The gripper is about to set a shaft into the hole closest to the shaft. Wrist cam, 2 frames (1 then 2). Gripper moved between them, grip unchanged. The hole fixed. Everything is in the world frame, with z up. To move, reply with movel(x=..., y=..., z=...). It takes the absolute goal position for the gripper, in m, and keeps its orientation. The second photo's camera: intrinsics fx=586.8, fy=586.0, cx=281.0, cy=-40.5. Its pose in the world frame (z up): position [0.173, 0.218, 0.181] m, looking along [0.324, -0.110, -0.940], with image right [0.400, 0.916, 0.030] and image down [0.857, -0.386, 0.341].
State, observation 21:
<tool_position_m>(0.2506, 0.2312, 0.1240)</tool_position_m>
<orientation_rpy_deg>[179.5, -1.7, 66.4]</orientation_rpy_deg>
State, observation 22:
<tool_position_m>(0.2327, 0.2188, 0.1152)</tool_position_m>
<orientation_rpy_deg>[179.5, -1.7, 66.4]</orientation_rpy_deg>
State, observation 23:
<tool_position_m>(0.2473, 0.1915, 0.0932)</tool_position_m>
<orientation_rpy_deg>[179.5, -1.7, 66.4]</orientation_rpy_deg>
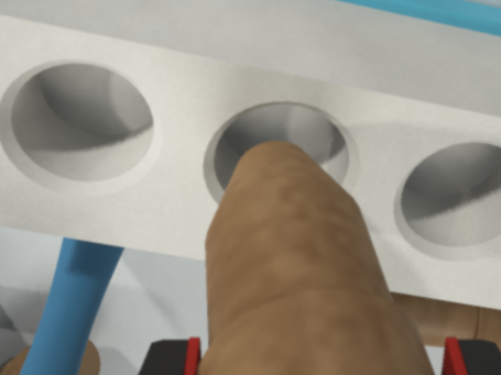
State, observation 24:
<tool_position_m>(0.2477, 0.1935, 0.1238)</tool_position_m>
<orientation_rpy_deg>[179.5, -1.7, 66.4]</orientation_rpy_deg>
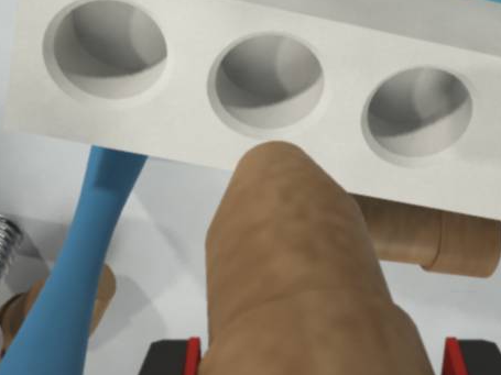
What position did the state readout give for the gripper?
(0.2477, 0.1935, 0.1238)
